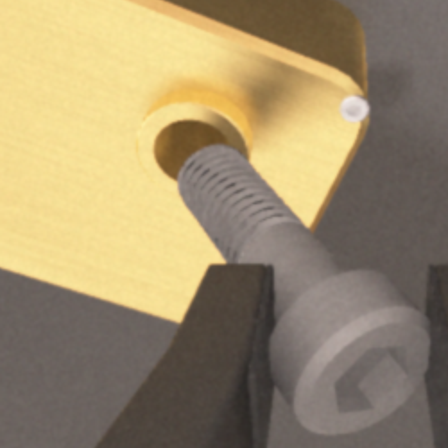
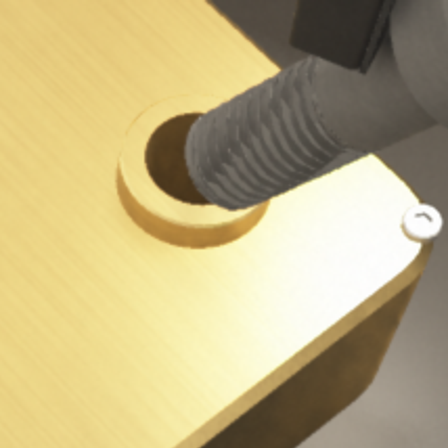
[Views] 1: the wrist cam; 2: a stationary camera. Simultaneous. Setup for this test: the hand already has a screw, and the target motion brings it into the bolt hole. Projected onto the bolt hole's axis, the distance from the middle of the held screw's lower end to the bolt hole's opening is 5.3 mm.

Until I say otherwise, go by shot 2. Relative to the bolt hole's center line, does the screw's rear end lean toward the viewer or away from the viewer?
toward
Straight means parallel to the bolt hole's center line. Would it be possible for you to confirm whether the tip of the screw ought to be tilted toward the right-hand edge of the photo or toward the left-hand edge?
It ought to be tilted toward the right-hand edge.
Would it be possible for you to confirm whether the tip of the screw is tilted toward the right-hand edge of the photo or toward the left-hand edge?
It is tilted toward the left-hand edge.
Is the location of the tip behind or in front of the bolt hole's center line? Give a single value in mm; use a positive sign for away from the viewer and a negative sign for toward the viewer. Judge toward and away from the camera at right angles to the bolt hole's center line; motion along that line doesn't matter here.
-3.1
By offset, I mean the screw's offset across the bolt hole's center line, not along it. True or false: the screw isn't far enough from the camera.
True
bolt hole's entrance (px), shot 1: (192, 153)
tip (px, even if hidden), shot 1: (211, 176)
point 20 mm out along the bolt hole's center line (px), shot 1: (176, 210)
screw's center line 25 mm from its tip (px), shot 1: (264, 243)
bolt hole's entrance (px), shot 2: (199, 158)
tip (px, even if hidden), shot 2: (227, 160)
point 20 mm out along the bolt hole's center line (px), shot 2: (218, 78)
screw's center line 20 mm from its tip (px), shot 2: (312, 119)
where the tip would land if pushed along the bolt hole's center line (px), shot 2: (221, 181)
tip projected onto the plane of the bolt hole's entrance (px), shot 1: (215, 162)
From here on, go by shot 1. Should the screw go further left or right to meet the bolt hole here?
left
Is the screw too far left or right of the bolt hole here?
right
